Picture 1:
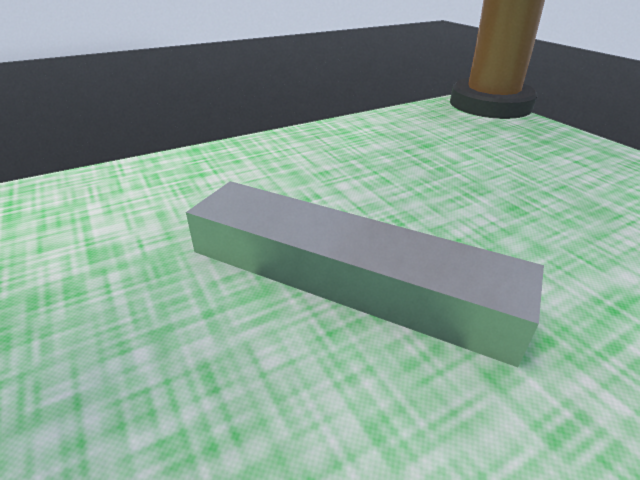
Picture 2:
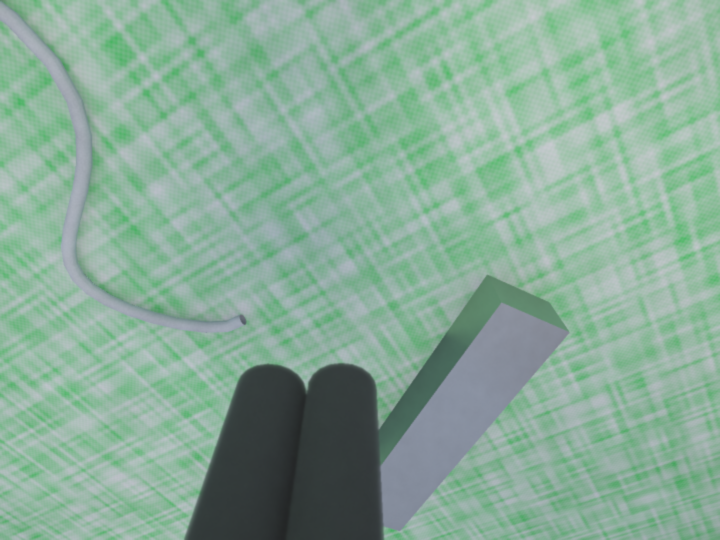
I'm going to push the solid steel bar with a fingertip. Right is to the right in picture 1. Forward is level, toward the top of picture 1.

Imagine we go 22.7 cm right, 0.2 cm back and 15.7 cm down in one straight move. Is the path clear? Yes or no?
No
